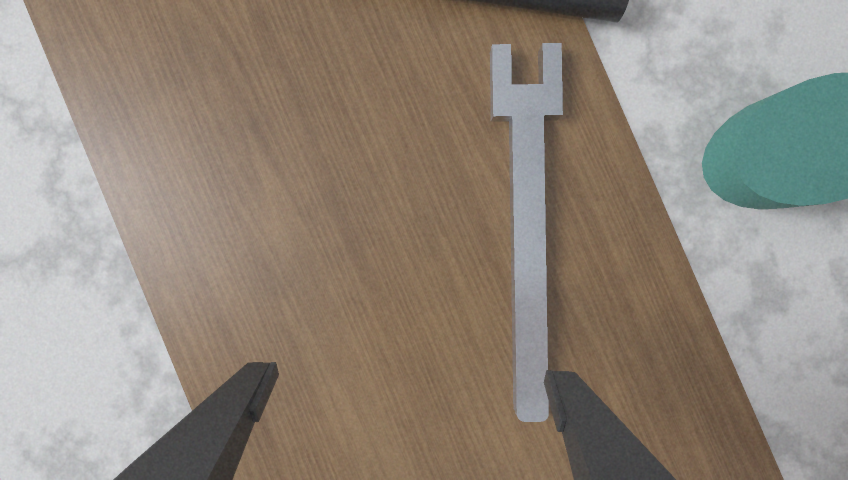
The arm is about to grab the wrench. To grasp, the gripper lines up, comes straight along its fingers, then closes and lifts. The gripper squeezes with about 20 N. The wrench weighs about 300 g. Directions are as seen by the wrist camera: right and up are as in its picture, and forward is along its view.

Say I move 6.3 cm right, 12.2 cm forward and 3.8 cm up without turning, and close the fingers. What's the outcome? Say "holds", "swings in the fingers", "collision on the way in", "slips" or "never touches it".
holds

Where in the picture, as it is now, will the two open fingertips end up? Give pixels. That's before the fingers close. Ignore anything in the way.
[472, 229] and [595, 231]

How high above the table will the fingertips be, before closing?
0.9 cm

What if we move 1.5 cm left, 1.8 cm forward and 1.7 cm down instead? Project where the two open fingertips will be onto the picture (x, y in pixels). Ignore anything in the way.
[247, 405] and [473, 412]

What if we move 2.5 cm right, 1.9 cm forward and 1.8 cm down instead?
[386, 409] and [613, 416]

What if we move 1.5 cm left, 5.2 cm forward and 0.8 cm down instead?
[287, 347] and [464, 352]

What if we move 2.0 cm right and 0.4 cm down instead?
[358, 385] and [626, 393]

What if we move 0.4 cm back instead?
[272, 373] and [549, 381]

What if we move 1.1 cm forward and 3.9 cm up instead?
[292, 213] and [532, 218]

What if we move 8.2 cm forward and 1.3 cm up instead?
[342, 282] and [491, 286]

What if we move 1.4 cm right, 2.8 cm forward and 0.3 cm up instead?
[353, 331] and [564, 337]
